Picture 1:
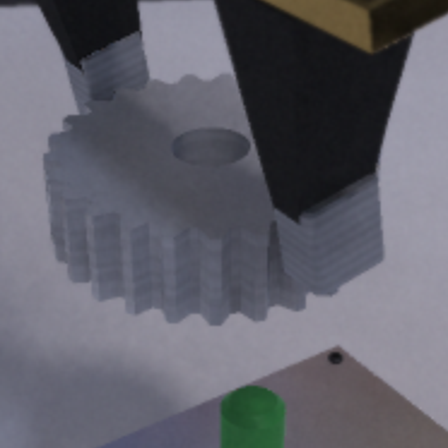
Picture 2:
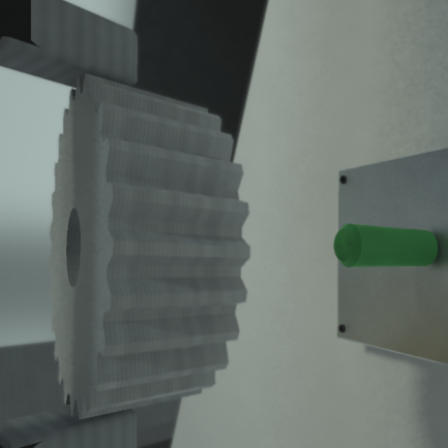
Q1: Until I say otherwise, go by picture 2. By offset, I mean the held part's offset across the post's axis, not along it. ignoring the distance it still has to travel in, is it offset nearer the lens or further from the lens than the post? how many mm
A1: nearer the lens, 8.3 mm

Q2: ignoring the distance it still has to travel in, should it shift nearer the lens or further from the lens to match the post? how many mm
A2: further from the lens, 8.3 mm

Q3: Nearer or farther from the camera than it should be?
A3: nearer

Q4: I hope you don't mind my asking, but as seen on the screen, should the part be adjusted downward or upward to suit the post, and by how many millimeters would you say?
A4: Upward, 2.6 mm
